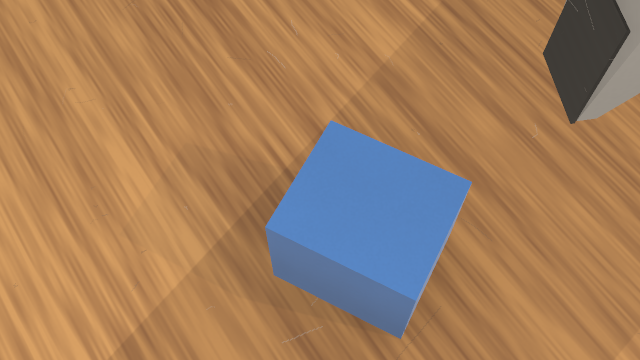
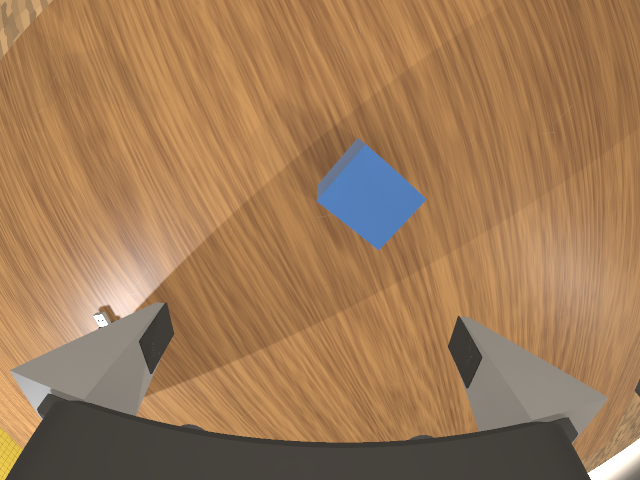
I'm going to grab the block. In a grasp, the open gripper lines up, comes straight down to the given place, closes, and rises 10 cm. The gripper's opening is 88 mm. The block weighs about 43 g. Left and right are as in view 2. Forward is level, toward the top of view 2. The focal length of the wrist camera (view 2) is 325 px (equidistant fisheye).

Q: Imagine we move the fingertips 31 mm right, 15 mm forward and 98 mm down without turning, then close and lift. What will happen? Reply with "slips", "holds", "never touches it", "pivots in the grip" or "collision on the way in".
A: holds
